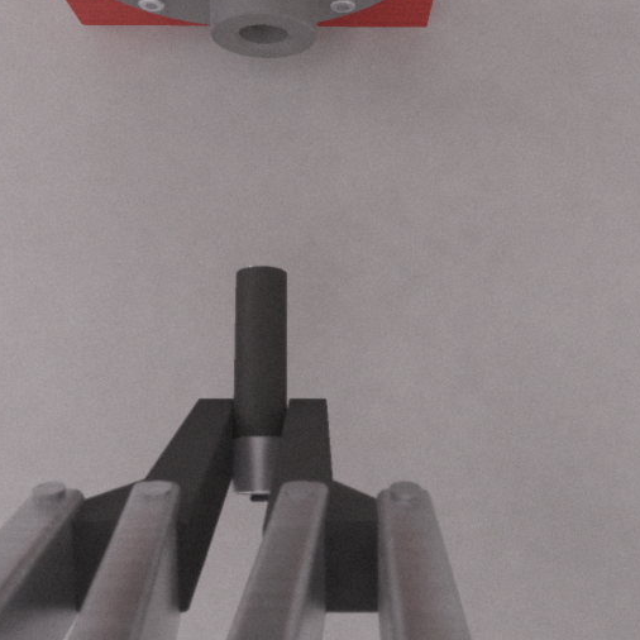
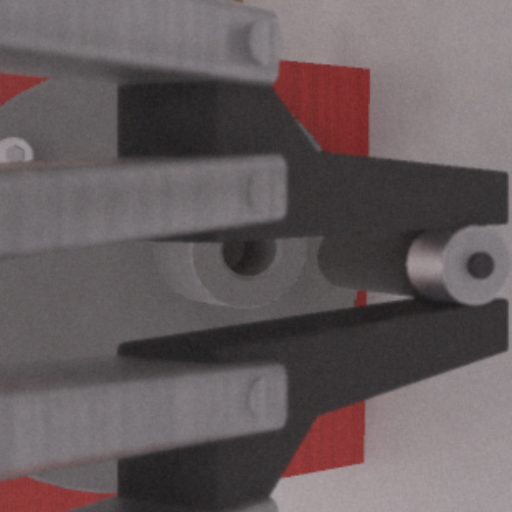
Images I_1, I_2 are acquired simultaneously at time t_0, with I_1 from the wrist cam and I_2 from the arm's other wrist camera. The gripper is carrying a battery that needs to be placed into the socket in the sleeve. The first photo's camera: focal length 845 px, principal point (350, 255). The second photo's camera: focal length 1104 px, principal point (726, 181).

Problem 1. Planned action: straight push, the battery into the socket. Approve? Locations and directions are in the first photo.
No. Swing the battery's back end 7° away from the camera, pivoting on its tip. Move the battery 0.5 mm left and 9.7 mm away from the camera. Then guide it straight in.
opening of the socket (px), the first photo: (263, 37)
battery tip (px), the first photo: (261, 272)
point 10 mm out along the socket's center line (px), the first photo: (262, 78)
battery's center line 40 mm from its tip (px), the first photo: (259, 472)
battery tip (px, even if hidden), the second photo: (348, 256)
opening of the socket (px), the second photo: (251, 248)
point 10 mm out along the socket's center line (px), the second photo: (274, 250)
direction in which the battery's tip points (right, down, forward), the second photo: [-0.65, 0.02, 0.76]
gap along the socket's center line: 55.7 mm
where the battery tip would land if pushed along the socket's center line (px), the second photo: (203, 243)
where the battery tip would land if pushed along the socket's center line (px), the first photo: (266, 18)
